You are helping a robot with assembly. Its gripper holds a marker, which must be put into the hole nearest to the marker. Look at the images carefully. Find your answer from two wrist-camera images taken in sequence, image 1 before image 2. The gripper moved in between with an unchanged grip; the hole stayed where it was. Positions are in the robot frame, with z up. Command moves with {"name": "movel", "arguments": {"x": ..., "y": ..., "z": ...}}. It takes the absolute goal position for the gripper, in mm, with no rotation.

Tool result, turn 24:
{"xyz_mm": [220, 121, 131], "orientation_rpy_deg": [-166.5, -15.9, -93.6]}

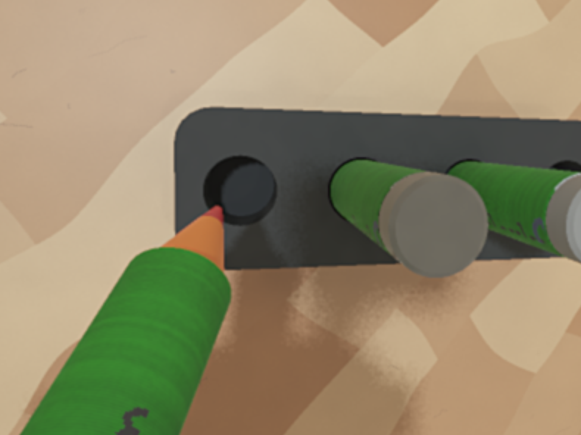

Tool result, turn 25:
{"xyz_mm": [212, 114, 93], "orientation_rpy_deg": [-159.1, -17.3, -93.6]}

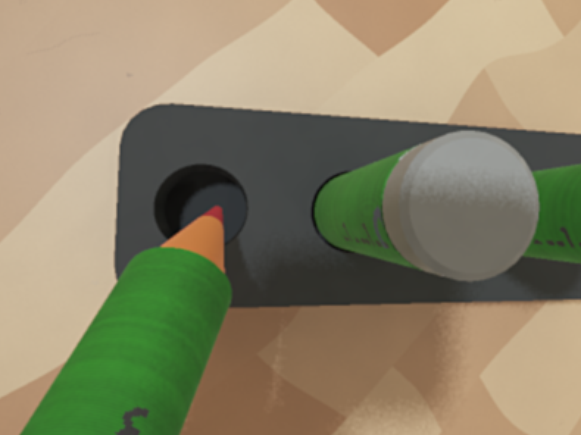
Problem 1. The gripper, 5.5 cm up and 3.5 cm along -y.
{"name": "movel", "arguments": {"x": 212, "y": 79, "z": 148}}
